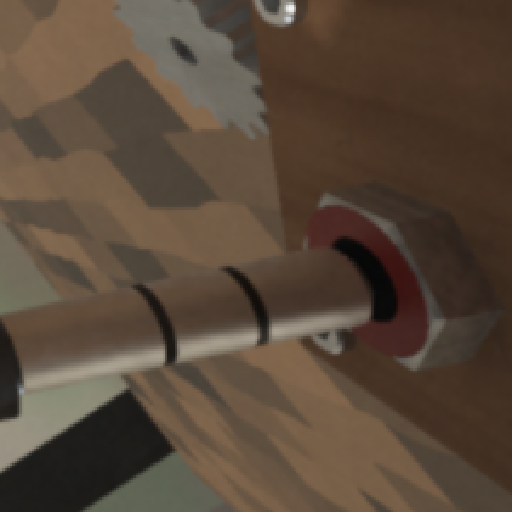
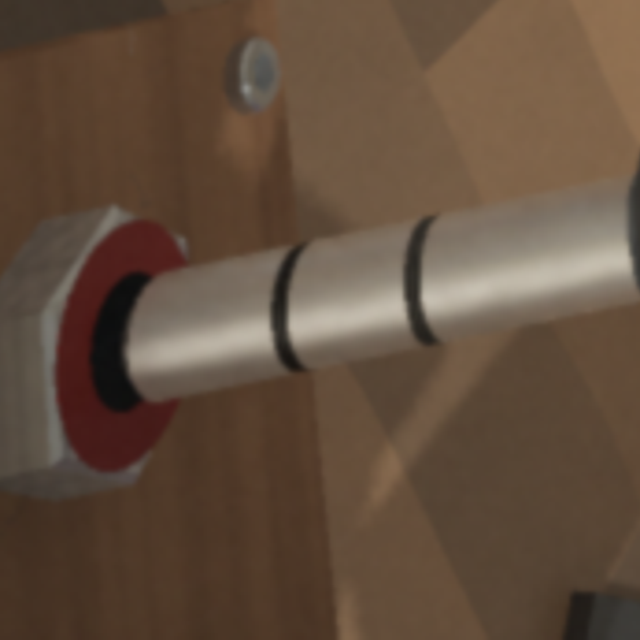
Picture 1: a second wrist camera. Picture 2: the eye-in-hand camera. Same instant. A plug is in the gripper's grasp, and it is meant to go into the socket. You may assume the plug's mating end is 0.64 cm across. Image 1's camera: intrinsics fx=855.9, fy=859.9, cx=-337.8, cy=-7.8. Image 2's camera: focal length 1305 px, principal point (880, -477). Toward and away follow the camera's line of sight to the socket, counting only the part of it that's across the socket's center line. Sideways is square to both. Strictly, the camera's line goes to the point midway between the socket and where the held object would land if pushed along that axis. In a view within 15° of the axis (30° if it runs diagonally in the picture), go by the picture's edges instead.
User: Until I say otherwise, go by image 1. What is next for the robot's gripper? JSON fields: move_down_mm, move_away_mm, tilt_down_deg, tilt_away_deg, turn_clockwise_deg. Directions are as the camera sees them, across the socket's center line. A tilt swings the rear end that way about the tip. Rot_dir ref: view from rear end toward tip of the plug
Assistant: {"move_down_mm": -0.1, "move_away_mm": 0.1, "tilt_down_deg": 0, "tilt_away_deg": 0, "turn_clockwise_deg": 0}
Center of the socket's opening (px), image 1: (363, 279)
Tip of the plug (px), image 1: (350, 282)
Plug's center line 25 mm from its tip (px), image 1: (54, 344)
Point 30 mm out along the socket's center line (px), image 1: (8, 353)
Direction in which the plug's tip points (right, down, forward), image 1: [0.98, -0.22, -0.03]
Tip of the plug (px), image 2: (147, 338)
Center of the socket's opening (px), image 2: (129, 340)
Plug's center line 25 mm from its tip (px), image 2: (574, 249)
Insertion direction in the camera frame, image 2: [-0.98, 0.22, 0.03]
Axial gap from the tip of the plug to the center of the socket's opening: 1.1 mm
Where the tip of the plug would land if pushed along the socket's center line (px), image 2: (129, 342)
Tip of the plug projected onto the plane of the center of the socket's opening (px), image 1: (364, 280)
